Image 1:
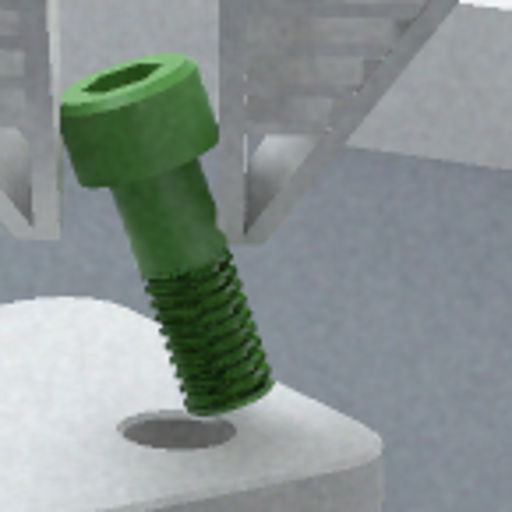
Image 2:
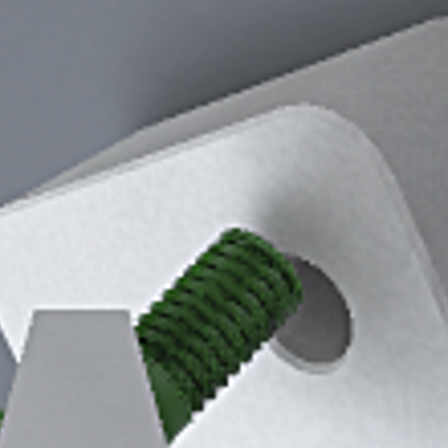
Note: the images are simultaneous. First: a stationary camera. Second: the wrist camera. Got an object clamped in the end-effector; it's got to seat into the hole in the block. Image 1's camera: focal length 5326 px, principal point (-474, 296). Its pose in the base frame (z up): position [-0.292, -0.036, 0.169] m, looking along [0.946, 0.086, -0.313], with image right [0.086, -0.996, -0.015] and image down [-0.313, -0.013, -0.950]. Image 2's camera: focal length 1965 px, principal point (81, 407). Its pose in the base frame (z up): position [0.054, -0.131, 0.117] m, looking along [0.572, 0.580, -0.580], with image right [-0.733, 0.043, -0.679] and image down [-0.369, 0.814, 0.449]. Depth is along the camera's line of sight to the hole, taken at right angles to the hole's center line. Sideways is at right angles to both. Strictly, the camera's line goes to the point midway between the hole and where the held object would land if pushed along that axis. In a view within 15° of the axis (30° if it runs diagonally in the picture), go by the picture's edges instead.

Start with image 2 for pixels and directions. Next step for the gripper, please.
Tilt the object's back end 11° up in the image and 16° closer to the camera, pivoting on its tip. Move the object 4.3 mm down in the image and 2.1 mm farther from the camera. Then slide it straight in.
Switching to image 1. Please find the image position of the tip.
(231, 398)
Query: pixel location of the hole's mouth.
(176, 429)
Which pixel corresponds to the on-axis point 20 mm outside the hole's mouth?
(182, 199)
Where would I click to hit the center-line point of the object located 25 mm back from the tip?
(136, 121)
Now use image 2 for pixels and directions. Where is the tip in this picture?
(263, 267)
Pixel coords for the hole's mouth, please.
(299, 314)
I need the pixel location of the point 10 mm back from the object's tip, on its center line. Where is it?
(174, 360)
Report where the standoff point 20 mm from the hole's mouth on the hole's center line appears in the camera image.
(118, 439)
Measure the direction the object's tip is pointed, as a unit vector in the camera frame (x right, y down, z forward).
[0.66, -0.68, 0.33]
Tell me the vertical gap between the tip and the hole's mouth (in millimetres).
2.3 mm
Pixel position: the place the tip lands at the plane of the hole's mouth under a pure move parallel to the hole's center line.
(283, 254)
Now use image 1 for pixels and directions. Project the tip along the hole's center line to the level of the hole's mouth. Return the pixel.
(230, 423)
